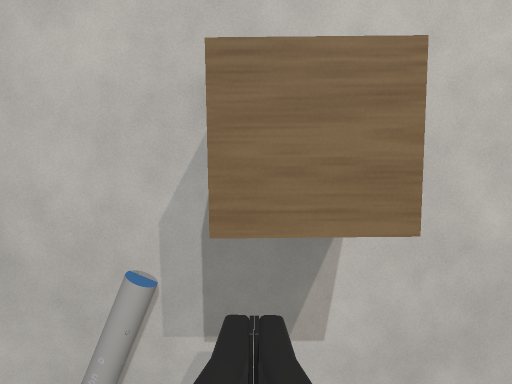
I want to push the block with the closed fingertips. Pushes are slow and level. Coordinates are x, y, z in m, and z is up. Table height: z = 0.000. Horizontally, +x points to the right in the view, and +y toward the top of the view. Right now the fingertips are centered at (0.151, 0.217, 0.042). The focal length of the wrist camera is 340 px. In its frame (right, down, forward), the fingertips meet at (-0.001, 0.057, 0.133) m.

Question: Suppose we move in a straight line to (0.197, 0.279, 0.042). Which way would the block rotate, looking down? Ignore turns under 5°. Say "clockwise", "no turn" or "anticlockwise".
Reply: anticlockwise

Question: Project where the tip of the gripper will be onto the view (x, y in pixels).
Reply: (377, 180)

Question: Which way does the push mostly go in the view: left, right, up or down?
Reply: up

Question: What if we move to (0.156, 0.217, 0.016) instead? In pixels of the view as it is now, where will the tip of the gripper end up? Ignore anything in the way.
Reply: (264, 310)

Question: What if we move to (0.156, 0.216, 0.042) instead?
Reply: (266, 341)
